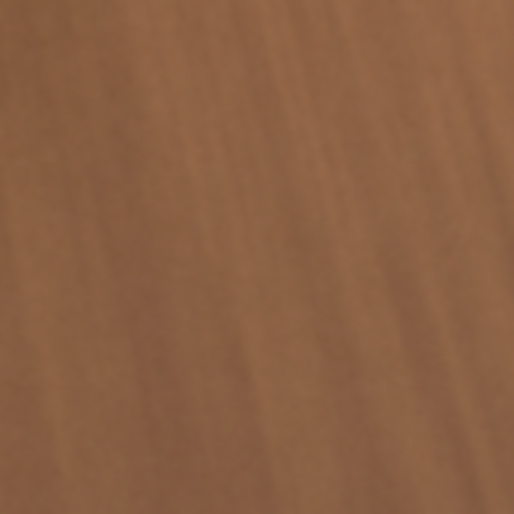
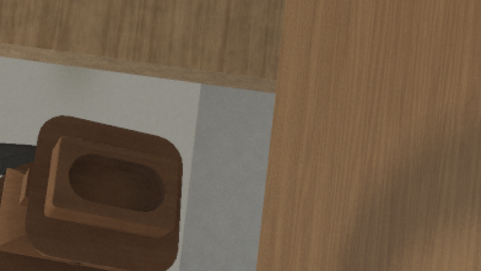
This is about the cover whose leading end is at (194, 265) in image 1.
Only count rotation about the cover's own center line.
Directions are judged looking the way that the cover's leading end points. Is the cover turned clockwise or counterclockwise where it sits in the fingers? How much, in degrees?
12° counterclockwise

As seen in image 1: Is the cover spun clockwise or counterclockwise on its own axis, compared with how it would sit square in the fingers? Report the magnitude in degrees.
12° counterclockwise

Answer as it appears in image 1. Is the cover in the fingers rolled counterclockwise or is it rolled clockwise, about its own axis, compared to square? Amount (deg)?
12° counterclockwise

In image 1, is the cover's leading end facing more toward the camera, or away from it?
Away

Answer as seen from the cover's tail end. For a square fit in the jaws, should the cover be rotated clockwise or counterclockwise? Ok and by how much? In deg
12° clockwise
